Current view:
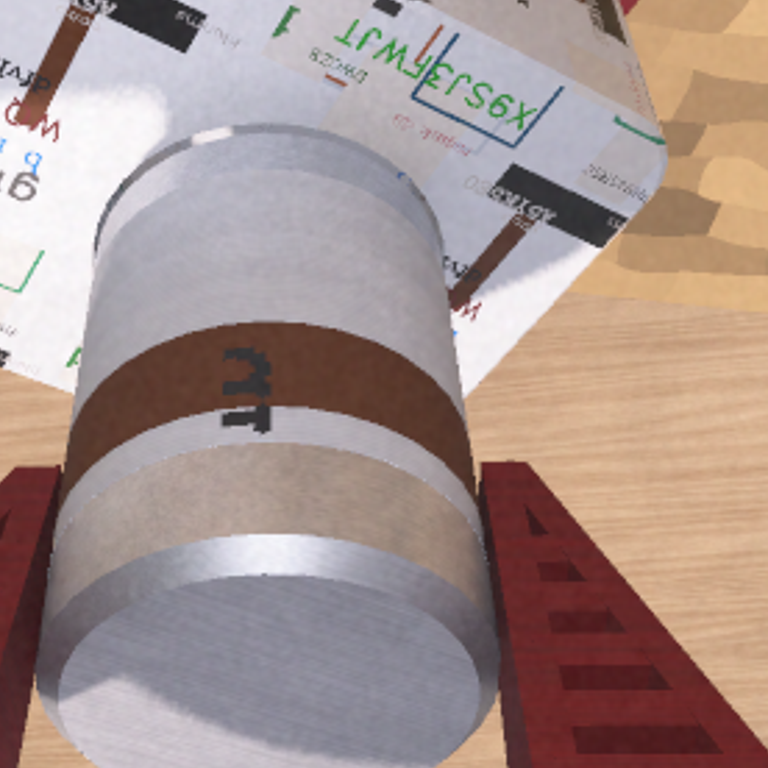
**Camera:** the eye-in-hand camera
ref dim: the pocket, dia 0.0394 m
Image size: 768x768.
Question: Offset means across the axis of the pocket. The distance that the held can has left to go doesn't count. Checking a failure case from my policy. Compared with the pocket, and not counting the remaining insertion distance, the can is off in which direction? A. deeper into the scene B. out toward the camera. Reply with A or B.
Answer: B

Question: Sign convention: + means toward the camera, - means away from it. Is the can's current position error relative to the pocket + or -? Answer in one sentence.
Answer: The error is +.

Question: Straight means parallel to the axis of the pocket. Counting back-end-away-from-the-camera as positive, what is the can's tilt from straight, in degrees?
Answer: -2 degrees

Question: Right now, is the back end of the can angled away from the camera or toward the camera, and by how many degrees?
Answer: Toward the camera, 2 degrees

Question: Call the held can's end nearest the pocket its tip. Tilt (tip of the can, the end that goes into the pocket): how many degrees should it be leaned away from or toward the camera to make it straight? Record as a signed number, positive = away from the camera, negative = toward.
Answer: -2°
